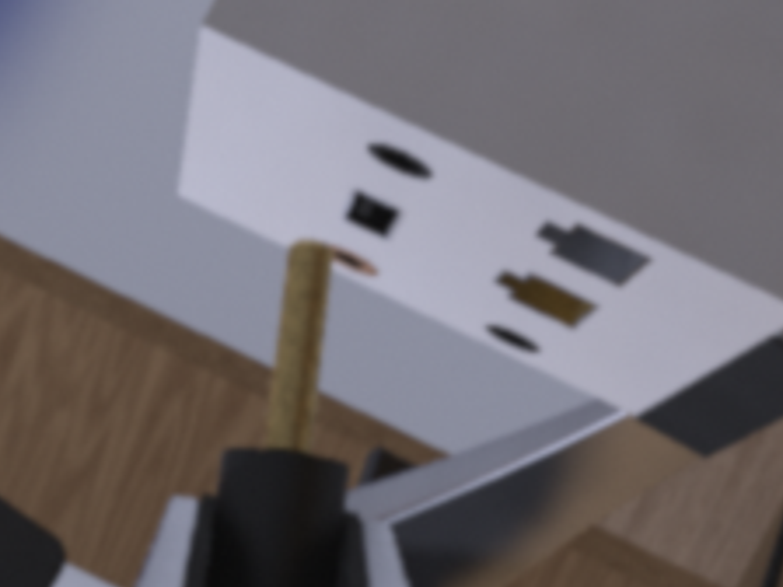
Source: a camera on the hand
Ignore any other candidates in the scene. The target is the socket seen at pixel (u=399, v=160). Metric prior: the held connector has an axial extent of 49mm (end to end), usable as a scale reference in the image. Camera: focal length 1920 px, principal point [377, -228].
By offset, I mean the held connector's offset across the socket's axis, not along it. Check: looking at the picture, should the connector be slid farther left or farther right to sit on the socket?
Farther right
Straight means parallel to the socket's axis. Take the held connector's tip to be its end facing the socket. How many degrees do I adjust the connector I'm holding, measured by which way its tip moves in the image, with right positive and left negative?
18°
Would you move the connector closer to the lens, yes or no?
No
